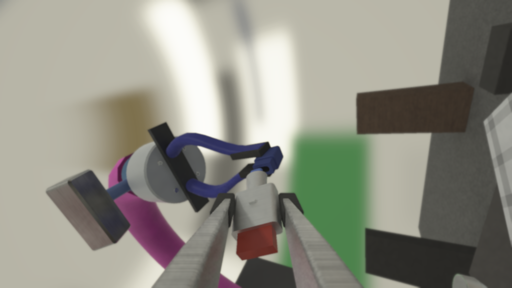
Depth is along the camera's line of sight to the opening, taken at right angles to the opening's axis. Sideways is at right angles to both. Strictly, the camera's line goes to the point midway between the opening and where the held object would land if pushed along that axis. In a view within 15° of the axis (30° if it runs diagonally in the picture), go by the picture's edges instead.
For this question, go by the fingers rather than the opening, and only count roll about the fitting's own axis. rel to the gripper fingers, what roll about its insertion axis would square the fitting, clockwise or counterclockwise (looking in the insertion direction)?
clockwise
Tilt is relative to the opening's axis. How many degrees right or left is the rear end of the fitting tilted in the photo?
20° right.
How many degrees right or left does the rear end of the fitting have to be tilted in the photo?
20° left.
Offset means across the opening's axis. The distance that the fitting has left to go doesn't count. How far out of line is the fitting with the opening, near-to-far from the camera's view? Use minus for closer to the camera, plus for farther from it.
+2 mm
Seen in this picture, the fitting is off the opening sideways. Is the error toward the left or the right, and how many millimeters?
Toward the left, 3 mm
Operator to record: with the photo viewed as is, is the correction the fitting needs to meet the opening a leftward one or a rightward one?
Rightward
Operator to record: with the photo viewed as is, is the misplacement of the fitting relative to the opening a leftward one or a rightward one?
Leftward
